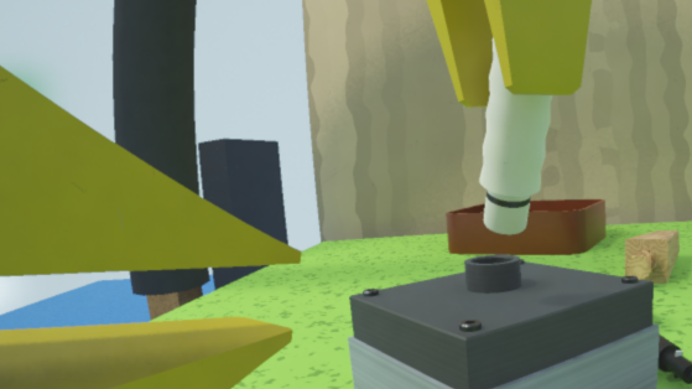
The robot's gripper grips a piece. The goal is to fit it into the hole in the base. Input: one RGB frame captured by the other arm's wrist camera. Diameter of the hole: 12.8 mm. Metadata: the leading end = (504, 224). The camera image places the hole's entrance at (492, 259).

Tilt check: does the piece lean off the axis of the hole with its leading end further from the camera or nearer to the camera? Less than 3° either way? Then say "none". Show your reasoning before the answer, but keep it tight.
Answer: If it were straight, the piece would be seen about 84° from end-on
It's seen about 62° from end-on
Its top leans 84 - 62 = 22° nearer to the camera, so its leading end points further from the camera
=> further
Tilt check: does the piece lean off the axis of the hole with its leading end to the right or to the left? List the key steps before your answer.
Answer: Leading end at (504, 224)
30 mm back along its center line: (518, 117)
If it were straight, that would be at (496, 112)
The difference has a component of 19.3 px to the right
At about 3.92 px/mm, that's 19.3 / 3.92 = 4.9 mm
Its top leans asin(4.9 / 30) = 9° that way, so its leading end points to the left
=> left
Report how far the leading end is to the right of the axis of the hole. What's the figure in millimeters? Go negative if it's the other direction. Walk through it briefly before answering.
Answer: Leading end at (504, 224), hole at (492, 259)
Gap along the axis ≈ 14.0 mm
Pushed straight in, it lands at (507, 275)
Its miss has a component of 14.6 px to the right
Scale that way ≈ 3.38 px/mm
Offset = 14.6 / 3.38 = 4.3 mm
=> 4.3
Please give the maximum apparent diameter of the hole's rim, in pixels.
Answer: 40
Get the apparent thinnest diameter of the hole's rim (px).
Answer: 7
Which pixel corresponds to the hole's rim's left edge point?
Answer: (472, 260)
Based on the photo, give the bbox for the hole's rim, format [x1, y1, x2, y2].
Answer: [472, 256, 512, 263]
